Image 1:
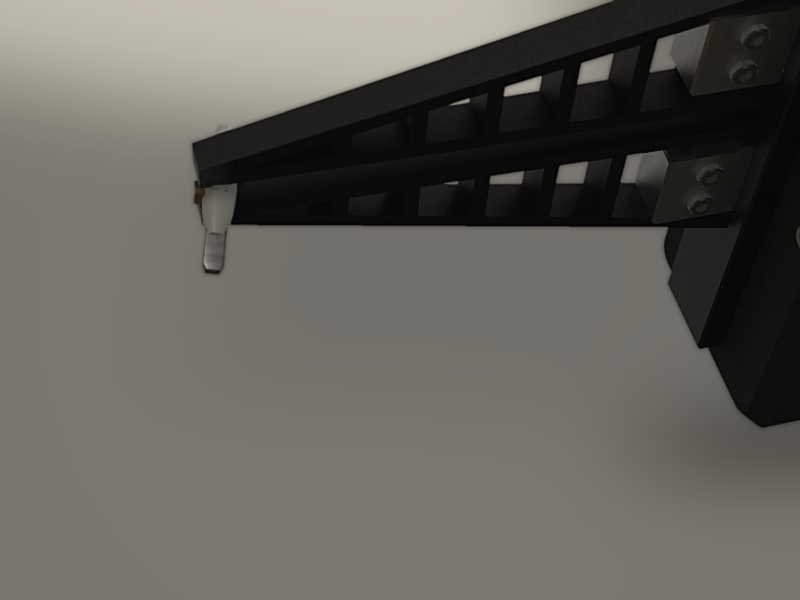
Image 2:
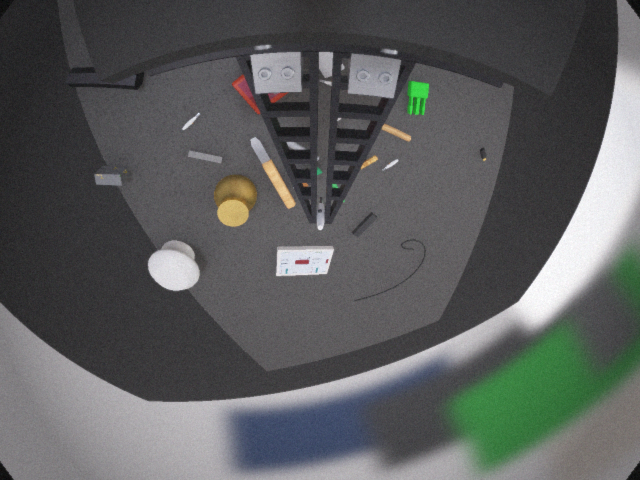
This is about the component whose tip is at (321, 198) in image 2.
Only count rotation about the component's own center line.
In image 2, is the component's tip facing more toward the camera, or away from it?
Away
